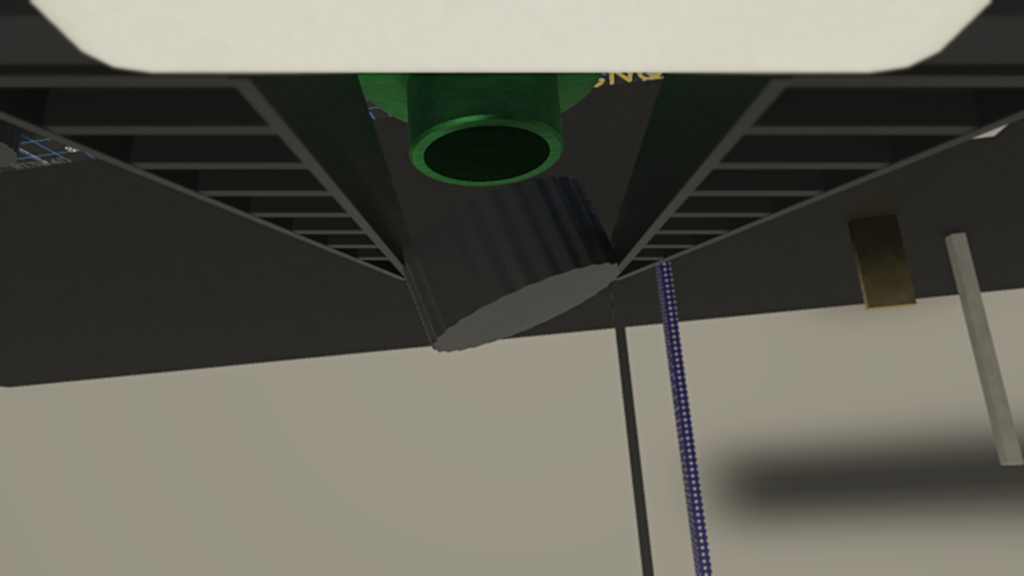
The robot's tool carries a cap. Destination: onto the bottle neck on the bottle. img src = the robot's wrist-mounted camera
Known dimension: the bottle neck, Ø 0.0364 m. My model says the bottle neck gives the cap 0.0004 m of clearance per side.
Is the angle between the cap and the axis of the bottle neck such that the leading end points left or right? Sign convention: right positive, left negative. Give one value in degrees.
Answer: -19
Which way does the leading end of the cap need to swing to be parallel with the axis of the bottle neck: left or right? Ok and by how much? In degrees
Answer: right, 19°
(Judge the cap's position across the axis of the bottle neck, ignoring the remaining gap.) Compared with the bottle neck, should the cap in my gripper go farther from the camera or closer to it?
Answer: It should go farther from the camera.
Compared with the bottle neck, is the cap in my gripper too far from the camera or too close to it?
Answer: It's too close to the camera.
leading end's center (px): [492, 229]
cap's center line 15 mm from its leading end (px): [520, 292]
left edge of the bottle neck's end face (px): [413, 160]
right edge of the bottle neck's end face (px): [560, 151]
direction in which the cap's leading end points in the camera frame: [-0.39, -0.89, 0.23]
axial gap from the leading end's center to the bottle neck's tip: 22.0 mm
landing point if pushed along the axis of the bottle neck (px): [486, 134]
